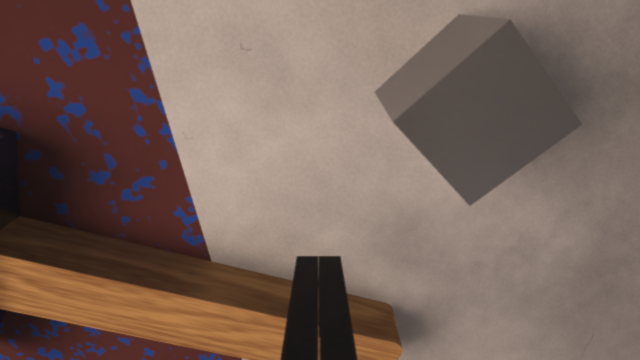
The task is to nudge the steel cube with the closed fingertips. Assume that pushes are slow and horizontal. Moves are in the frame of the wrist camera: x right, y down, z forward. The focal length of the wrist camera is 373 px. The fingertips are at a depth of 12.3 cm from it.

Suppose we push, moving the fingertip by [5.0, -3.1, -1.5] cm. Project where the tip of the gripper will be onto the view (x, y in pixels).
[490, 170]

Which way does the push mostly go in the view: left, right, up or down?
right

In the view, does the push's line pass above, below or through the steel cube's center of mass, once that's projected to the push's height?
Below it

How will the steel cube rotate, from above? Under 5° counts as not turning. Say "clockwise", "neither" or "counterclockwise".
counterclockwise

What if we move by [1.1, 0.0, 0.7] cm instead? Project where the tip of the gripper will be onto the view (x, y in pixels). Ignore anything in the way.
[350, 262]

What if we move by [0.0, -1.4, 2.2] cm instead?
[318, 217]

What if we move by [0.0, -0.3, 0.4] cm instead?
[318, 256]
